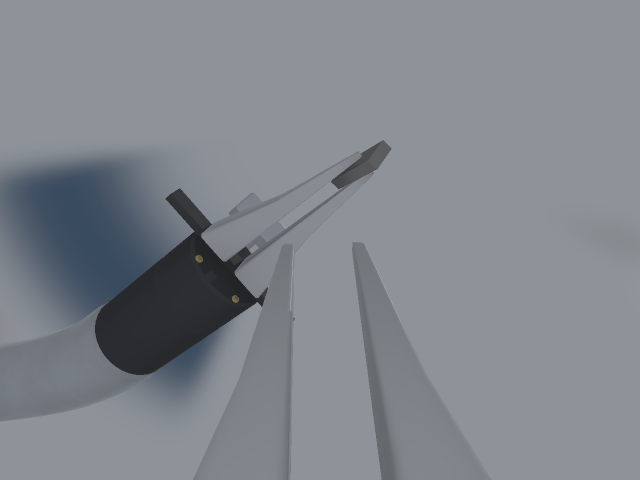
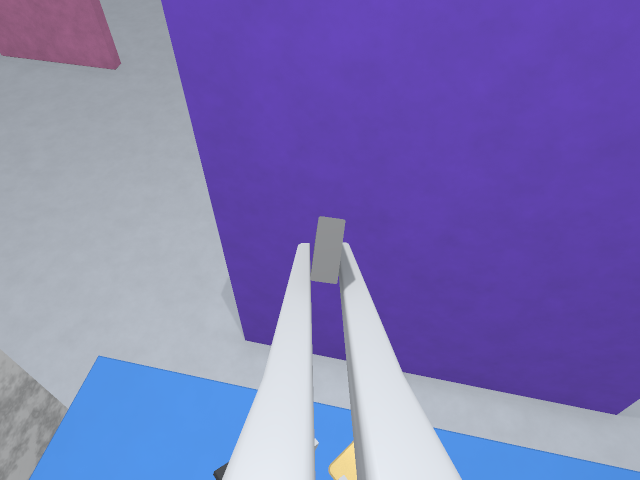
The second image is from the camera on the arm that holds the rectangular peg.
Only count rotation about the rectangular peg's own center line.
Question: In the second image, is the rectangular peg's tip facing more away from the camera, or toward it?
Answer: away
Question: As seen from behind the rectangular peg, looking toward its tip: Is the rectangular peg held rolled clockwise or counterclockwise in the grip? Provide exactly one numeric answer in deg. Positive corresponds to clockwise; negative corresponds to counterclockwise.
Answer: 9
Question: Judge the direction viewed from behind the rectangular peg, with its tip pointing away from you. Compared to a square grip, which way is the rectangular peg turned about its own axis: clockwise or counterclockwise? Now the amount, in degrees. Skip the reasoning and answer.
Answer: clockwise, 9°
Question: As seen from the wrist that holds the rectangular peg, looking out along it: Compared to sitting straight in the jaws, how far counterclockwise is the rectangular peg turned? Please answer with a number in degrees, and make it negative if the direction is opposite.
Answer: -9
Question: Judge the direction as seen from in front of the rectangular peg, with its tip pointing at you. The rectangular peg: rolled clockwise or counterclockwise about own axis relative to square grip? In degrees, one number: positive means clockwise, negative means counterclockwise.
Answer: -9
